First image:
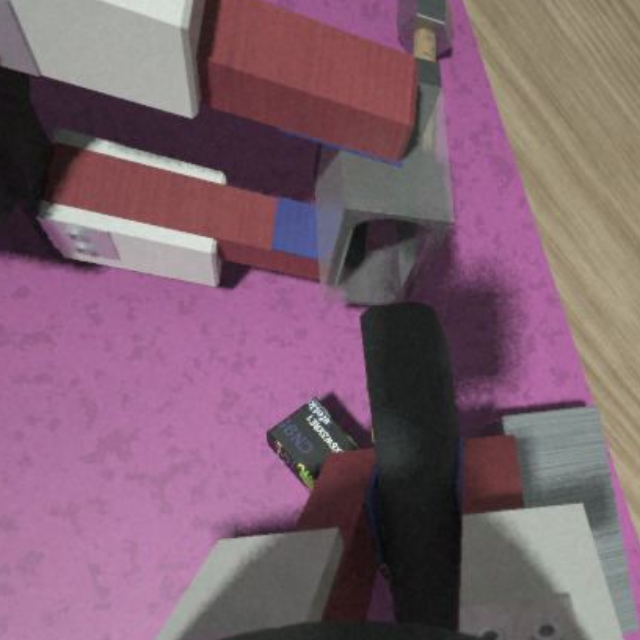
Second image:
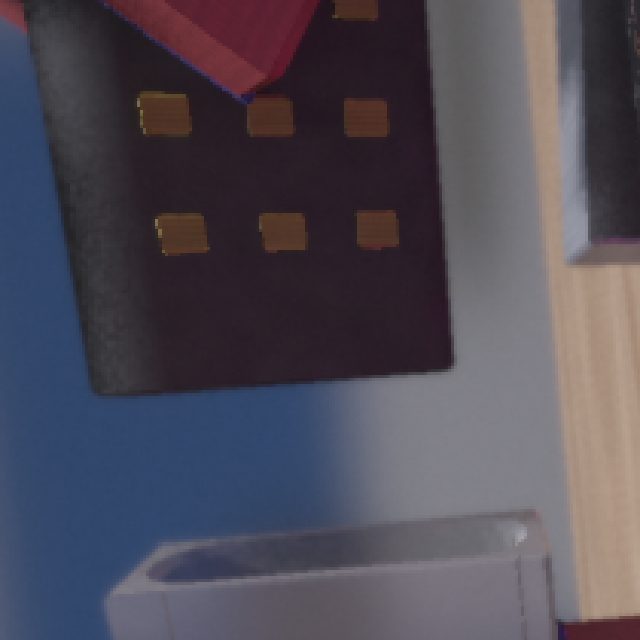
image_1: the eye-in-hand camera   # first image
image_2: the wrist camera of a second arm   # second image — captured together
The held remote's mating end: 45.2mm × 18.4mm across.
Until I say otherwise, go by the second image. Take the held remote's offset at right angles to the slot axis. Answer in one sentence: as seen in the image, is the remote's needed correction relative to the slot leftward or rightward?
Its needed correction is rightward.

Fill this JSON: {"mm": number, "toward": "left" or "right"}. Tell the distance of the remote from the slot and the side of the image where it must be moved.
{"mm": 4.0, "toward": "right"}

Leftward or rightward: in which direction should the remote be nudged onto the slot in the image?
Rightward

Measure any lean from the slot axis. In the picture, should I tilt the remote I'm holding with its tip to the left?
No

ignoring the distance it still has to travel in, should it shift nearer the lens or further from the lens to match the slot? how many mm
nearer the lens, 5.9 mm

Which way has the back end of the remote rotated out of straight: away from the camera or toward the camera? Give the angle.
Away from the camera, 2.7°
